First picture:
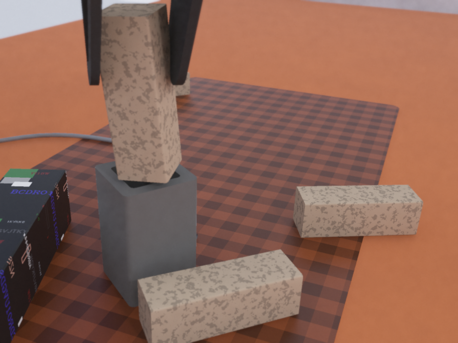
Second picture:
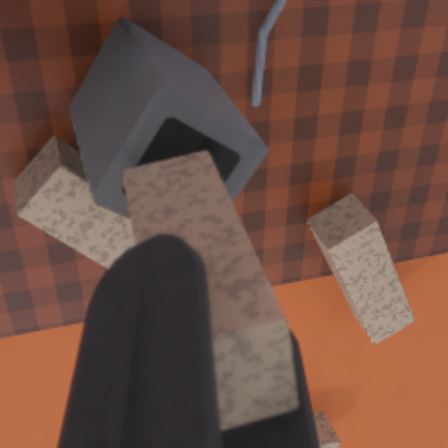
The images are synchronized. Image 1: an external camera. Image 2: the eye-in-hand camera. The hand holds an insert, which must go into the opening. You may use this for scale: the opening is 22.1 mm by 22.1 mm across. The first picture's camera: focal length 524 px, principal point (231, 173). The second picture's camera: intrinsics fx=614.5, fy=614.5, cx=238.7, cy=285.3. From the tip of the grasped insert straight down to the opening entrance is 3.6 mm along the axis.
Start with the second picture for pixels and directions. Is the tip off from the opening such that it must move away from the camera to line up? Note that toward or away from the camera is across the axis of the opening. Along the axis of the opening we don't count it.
No

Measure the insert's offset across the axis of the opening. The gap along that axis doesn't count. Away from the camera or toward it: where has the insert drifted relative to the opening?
Away from it

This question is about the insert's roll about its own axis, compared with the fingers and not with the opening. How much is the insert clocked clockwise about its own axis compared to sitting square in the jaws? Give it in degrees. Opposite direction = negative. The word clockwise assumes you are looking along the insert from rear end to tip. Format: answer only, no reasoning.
+29.4

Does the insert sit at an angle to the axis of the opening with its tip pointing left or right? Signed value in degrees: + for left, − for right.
-3.5

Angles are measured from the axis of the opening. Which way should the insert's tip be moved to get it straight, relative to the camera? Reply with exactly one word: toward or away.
toward

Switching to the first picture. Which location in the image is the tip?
(150, 168)

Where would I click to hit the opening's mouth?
(145, 172)

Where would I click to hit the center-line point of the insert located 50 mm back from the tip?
(134, 46)

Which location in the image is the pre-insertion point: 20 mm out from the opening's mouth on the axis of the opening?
(143, 126)

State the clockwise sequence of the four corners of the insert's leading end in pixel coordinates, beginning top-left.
(136, 155), (182, 158), (167, 183), (117, 179)

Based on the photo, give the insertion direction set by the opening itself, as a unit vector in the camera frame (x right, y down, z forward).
[-0.04, 0.90, 0.44]

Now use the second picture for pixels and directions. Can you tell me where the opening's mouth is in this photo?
(182, 174)

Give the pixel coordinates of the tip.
(174, 199)

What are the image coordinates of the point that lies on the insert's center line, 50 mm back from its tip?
(215, 331)

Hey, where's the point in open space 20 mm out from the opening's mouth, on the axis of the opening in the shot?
(204, 217)

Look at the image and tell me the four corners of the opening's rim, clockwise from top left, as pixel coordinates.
(168, 114), (243, 156), (194, 226), (119, 192)

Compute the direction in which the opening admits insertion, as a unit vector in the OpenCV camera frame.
[-0.31, -0.60, 0.74]

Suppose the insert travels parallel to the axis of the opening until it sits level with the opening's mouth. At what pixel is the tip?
(171, 191)

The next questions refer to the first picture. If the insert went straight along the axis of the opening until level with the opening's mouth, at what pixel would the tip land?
(151, 176)

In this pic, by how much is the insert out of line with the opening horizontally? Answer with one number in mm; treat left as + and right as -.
-2.3 mm

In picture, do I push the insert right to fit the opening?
No

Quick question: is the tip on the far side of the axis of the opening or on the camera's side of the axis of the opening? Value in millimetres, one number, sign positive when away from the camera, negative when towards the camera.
-4.7

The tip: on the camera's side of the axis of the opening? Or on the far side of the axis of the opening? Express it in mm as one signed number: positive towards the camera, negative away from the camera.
+4.7
